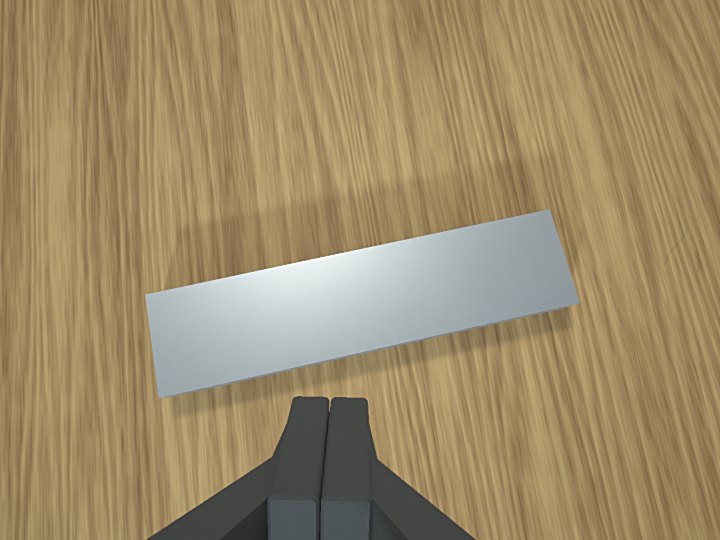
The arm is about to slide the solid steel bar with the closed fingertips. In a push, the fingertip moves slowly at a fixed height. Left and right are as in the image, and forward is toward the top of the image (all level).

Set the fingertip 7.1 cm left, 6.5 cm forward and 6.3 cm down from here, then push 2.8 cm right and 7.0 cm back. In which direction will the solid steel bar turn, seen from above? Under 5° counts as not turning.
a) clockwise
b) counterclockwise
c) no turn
b
